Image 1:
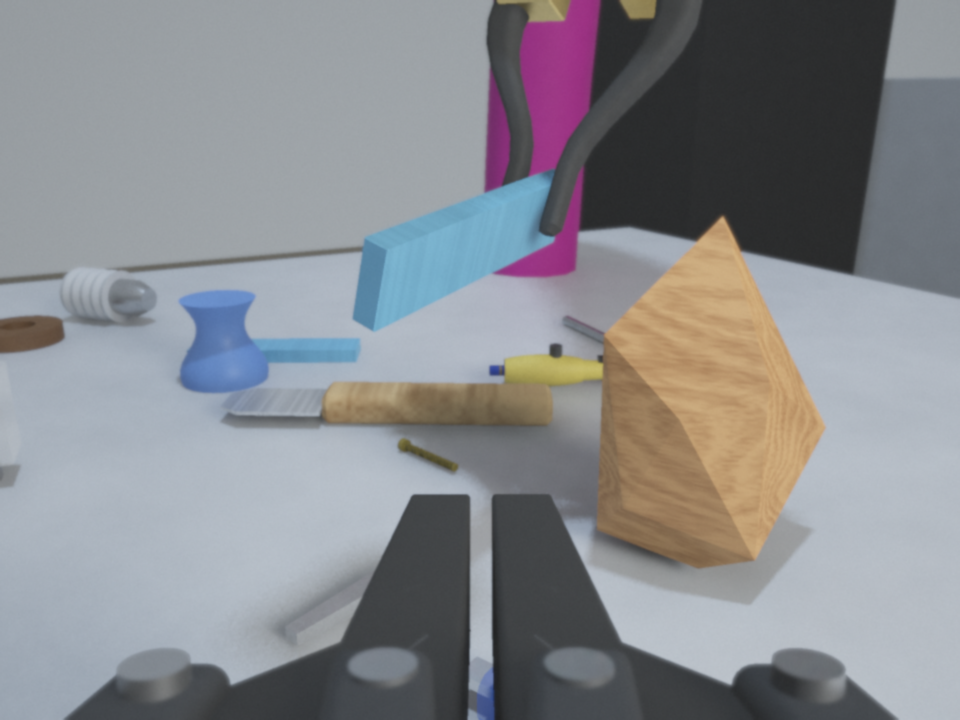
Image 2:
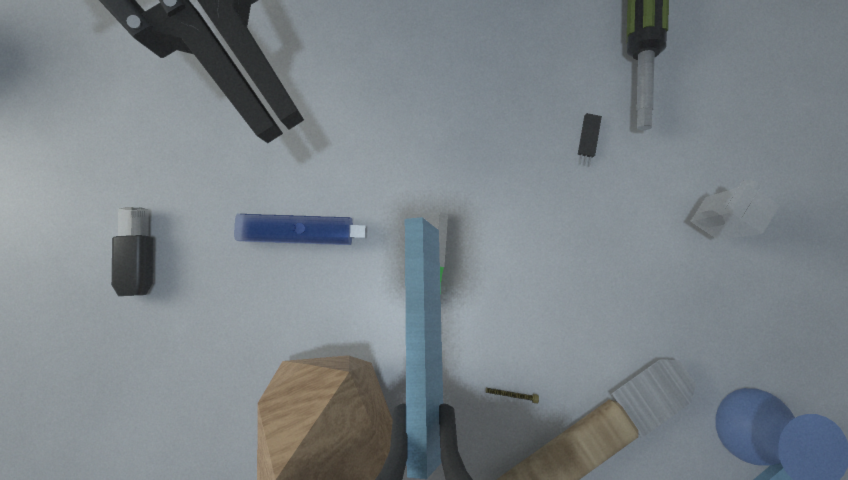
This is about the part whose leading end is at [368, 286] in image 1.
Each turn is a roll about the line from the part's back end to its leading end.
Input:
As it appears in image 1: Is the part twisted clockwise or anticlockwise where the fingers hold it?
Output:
Clockwise

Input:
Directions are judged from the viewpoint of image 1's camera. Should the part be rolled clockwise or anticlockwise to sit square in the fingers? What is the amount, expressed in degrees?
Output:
18 degrees anticlockwise

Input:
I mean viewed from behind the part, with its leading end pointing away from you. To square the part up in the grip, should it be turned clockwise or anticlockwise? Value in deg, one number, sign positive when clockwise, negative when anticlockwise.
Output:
+18
